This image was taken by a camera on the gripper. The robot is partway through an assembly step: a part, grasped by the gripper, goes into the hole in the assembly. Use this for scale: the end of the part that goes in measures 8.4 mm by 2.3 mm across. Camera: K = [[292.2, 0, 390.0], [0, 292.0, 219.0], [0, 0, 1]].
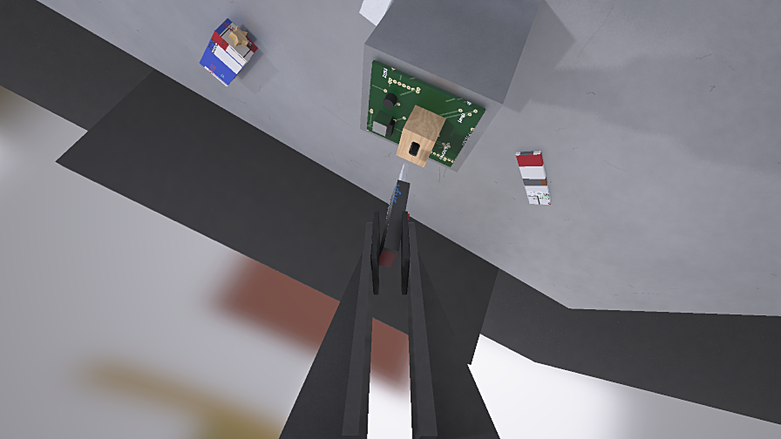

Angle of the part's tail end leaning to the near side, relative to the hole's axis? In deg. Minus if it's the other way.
16

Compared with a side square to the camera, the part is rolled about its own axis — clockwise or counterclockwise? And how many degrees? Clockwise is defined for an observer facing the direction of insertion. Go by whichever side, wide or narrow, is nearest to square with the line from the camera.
8° clockwise

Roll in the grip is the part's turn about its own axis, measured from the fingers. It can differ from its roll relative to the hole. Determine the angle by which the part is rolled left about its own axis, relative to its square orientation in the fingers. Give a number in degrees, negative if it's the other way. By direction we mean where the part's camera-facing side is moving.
-14

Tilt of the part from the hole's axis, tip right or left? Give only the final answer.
Left

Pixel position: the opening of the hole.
[414, 149]

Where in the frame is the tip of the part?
[404, 169]

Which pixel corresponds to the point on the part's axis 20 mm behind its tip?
[397, 202]

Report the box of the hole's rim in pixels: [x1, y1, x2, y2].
[409, 141, 419, 156]

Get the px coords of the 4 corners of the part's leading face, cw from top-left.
[404, 162], [408, 164], [404, 176], [399, 174]

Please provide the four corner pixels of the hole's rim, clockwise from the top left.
[412, 141], [419, 144], [415, 156], [409, 153]

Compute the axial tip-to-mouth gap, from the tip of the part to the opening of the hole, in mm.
12.7

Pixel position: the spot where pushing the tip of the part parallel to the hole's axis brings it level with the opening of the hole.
[414, 148]
